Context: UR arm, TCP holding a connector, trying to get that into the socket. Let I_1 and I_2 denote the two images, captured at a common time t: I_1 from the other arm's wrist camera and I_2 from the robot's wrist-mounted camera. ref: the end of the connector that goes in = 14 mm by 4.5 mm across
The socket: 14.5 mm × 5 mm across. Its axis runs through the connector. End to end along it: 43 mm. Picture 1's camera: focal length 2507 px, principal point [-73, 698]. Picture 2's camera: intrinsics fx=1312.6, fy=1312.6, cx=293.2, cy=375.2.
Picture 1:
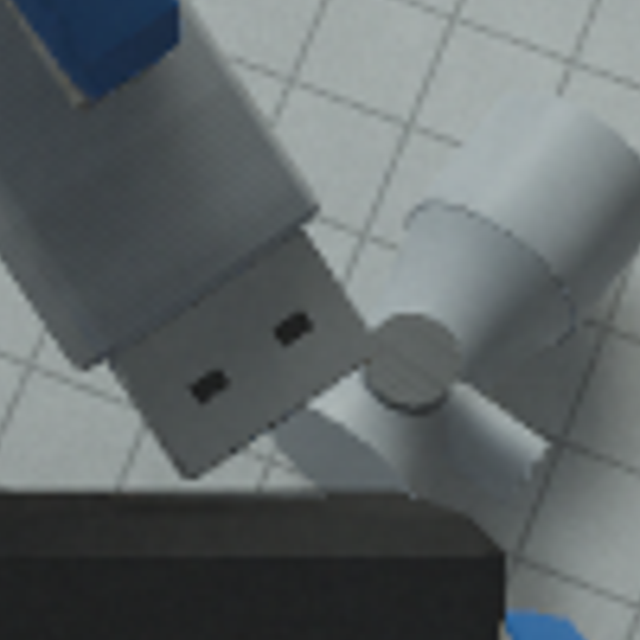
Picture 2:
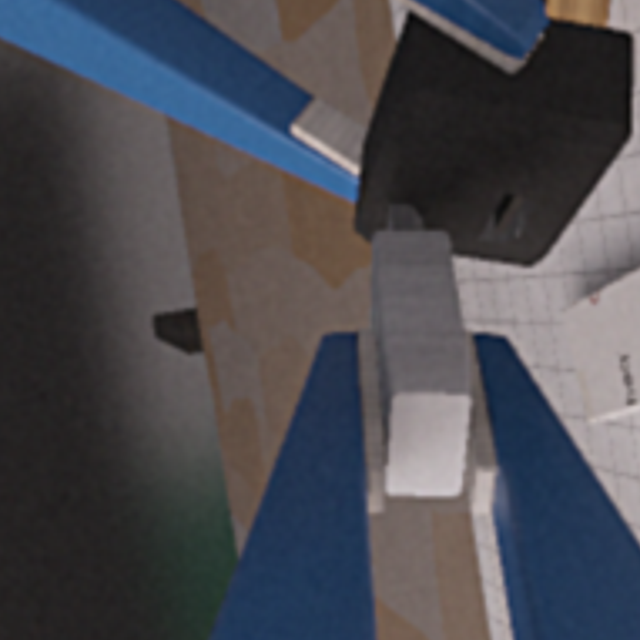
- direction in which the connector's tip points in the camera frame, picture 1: [0.56, 0.82, 0.10]
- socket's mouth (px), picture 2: [508, 220]
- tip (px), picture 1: [280, 419]
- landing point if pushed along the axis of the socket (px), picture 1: [278, 511]
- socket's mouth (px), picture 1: [214, 496]
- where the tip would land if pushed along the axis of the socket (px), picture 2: [406, 212]
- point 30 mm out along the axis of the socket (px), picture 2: [495, 425]
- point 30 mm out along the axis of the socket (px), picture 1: [222, 34]
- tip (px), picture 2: [403, 248]
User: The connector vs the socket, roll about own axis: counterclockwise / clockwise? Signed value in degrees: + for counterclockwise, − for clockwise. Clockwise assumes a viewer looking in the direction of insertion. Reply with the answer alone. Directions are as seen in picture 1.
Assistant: 9
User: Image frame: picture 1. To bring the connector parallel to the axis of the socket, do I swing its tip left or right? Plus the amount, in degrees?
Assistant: left, 34°
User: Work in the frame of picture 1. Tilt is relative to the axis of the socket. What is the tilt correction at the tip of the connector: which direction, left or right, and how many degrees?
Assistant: Left, 34°
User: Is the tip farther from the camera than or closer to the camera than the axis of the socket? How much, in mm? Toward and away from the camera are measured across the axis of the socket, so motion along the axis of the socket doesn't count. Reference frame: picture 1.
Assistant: closer, 13.5 mm
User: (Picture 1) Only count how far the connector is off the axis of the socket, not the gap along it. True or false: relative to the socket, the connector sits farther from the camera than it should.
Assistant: False
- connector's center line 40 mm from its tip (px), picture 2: [425, 427]
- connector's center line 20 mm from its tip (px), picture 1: [98, 142]
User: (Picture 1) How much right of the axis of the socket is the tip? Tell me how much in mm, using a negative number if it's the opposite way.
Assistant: 4.1
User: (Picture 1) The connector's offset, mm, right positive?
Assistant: 4.1 mm
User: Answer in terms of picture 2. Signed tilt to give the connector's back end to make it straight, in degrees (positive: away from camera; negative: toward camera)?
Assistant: +33°
